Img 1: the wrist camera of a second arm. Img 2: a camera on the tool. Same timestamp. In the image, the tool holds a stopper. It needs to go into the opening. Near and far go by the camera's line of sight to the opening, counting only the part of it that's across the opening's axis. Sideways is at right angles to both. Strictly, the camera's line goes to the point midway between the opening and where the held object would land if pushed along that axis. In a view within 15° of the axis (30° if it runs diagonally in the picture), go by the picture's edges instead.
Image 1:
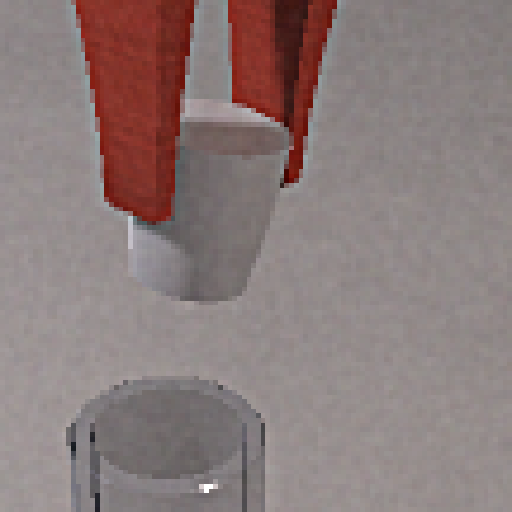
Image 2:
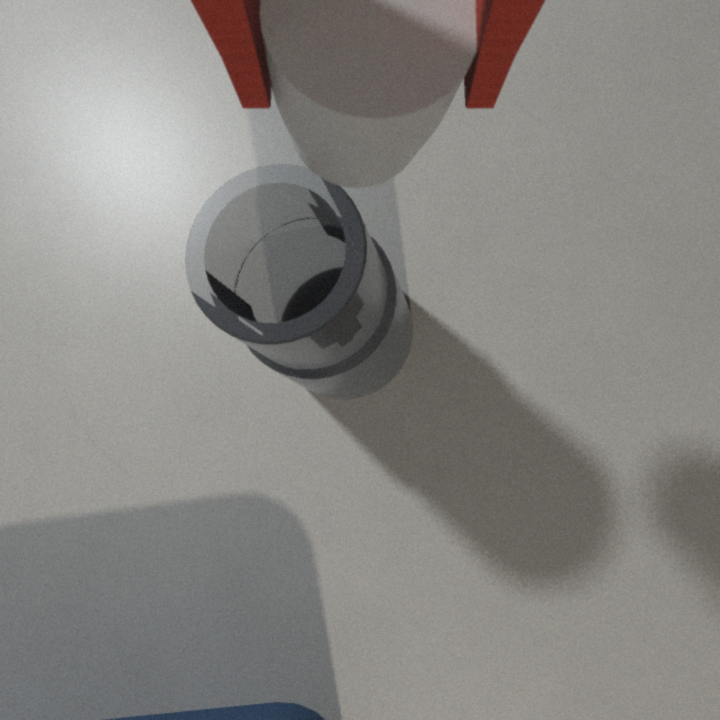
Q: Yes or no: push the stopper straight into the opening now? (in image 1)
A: No. Swing the stopper's rear end 10 degrees to the left and 9 degrees nearer to the camera, pivoting on its leading end. Shift the stopper 3.5 mm to the left and 20.0 mm nearer to the camera. Then push it straight in.
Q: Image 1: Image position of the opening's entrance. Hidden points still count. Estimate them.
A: (167, 432)
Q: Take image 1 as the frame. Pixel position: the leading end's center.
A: (188, 276)
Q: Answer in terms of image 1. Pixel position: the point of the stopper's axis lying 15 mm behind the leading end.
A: (203, 188)
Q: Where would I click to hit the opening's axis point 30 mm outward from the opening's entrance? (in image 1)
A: (164, 268)
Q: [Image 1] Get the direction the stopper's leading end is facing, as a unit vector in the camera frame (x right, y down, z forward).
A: [-0.18, 0.88, 0.43]
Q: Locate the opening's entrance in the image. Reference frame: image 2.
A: (273, 251)
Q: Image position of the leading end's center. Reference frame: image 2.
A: (355, 125)
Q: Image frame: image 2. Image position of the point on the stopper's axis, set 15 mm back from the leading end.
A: (363, 67)
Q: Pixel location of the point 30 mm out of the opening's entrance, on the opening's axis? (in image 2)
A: (208, 178)
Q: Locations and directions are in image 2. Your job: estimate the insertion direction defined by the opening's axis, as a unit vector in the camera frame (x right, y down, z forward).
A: [0.15, 0.16, 0.98]
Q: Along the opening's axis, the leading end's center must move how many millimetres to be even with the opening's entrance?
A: 15.6 mm
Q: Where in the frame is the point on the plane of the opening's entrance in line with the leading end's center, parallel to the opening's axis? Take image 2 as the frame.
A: (370, 170)
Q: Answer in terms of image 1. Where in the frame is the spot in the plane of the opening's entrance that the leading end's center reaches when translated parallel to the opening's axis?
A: (189, 357)
